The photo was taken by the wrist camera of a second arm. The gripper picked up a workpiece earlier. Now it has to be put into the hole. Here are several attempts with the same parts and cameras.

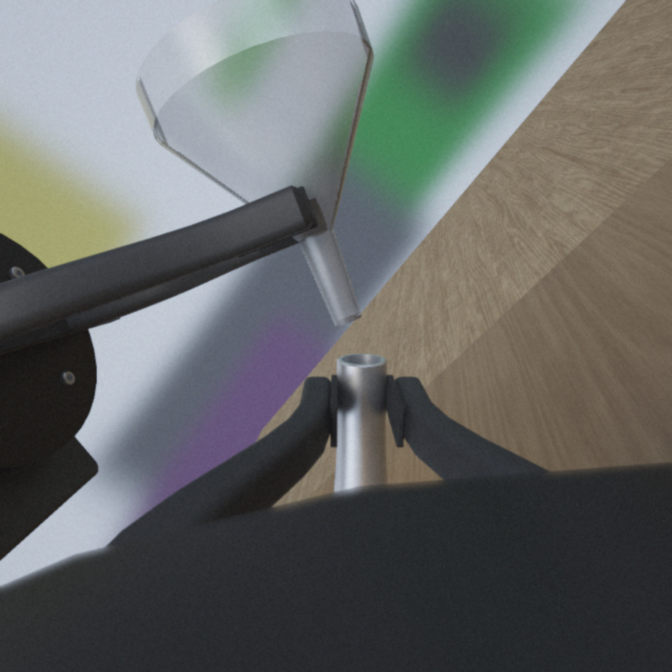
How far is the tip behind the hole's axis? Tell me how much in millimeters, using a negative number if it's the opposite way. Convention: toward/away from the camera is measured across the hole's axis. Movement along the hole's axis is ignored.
6.4

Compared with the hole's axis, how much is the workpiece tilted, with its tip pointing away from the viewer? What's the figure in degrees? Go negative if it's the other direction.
0

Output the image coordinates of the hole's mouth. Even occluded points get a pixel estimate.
(361, 359)

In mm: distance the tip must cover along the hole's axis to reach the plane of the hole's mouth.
9.7 mm

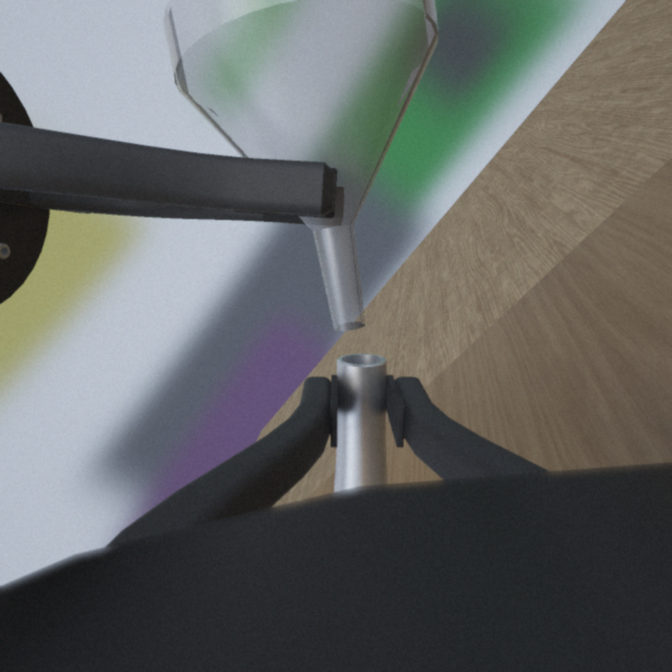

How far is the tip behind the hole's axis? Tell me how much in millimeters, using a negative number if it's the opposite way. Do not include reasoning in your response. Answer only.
-4.7

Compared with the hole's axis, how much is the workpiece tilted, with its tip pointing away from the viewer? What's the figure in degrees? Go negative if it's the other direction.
1

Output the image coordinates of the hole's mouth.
(361, 359)

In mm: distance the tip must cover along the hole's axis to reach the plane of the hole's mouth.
9.7 mm

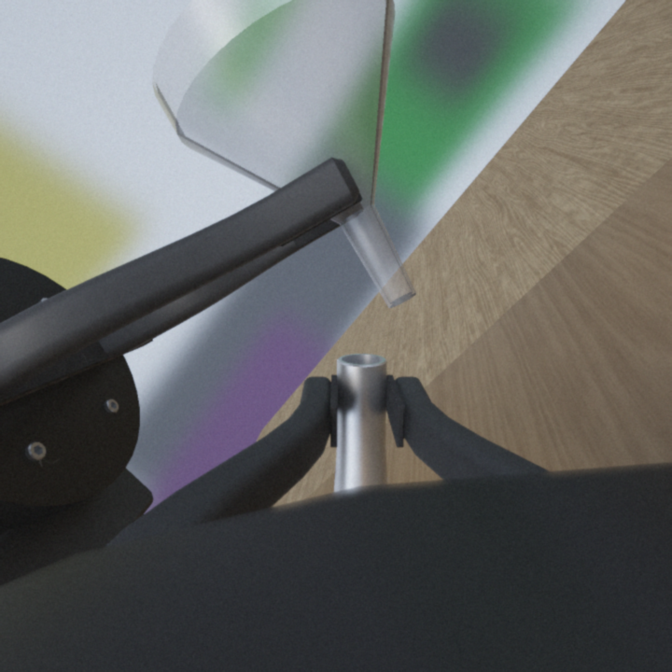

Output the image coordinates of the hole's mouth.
(361, 359)

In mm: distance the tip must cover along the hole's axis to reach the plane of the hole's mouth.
16.4 mm

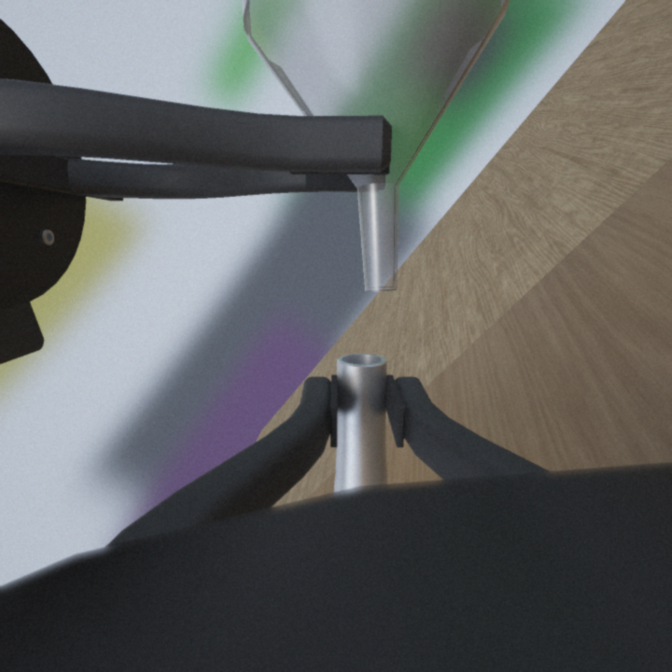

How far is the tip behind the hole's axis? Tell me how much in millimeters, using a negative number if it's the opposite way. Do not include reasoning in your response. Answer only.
-4.3

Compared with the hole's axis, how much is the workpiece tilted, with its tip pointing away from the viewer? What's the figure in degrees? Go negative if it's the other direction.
-2

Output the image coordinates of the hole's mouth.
(361, 359)

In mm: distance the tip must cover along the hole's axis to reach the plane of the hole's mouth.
19.5 mm

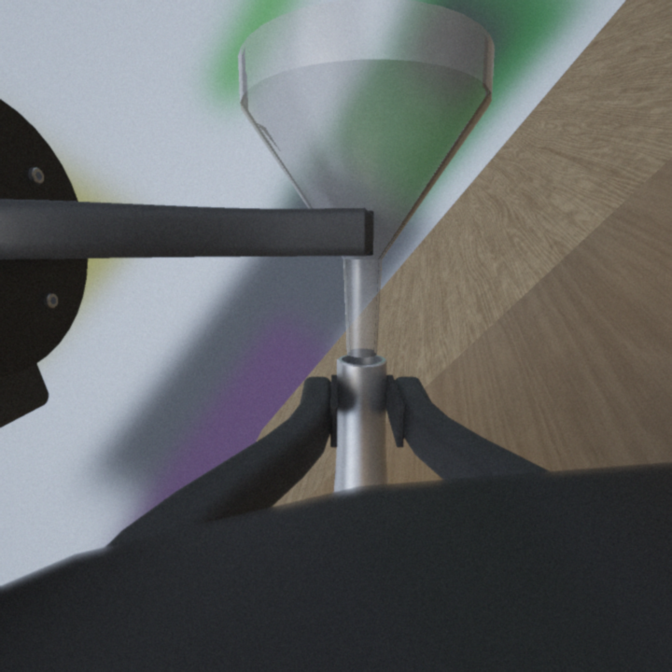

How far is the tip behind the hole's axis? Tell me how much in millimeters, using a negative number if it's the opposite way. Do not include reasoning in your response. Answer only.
0.0

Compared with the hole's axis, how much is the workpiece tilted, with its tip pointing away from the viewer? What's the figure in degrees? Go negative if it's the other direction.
0

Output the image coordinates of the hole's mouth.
(361, 359)

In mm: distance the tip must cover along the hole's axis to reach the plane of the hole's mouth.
1.5 mm

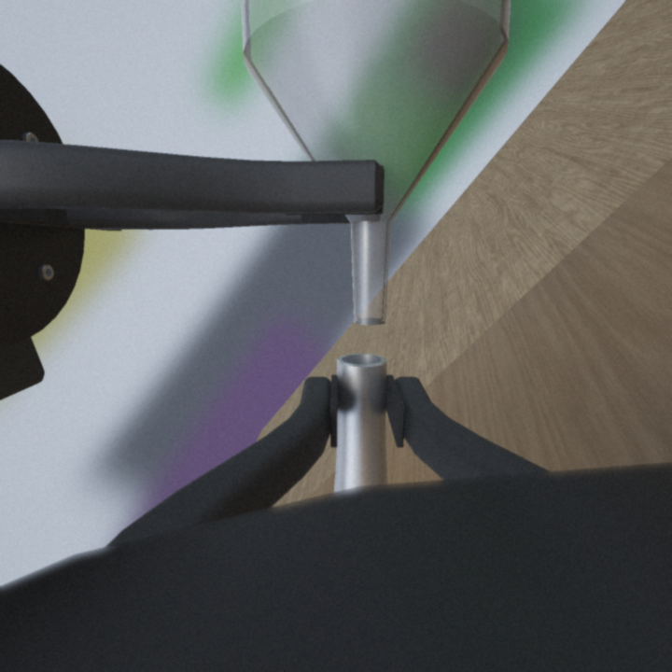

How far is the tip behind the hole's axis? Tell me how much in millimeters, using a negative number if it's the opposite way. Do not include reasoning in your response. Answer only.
-3.3

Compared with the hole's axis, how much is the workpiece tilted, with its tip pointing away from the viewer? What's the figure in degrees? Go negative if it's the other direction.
0

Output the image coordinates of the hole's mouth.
(361, 359)

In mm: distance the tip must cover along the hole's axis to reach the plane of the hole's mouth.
10.8 mm

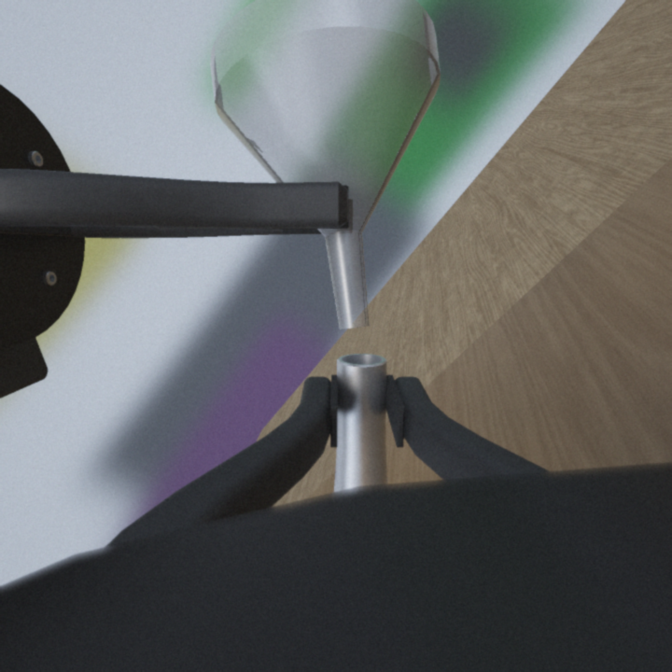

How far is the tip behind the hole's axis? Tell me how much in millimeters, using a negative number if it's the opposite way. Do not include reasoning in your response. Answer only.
1.3

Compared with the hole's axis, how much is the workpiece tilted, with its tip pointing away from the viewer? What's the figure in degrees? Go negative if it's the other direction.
-9

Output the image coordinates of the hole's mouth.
(361, 359)

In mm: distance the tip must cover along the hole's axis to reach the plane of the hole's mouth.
8.7 mm

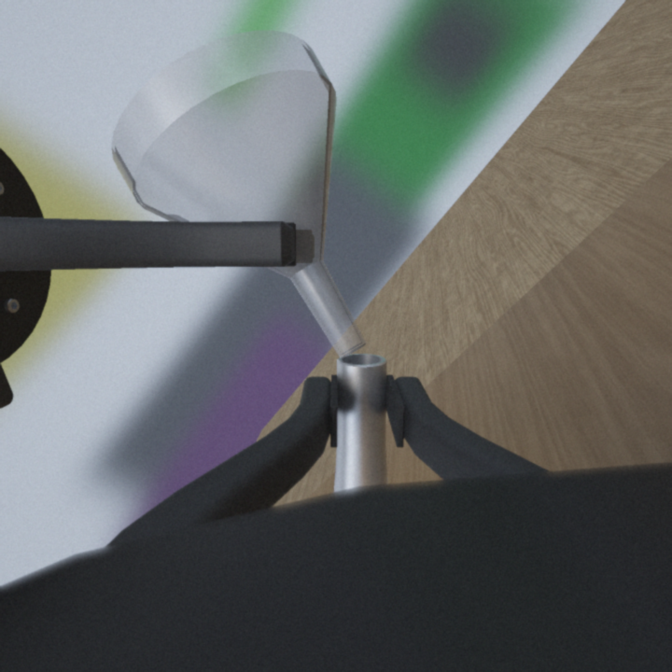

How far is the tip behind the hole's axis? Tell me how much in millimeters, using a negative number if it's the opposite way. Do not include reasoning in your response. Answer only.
0.2

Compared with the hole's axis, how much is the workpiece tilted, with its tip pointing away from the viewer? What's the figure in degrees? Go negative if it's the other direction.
-7

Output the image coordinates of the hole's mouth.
(361, 359)

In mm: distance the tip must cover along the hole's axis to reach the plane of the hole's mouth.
2.3 mm
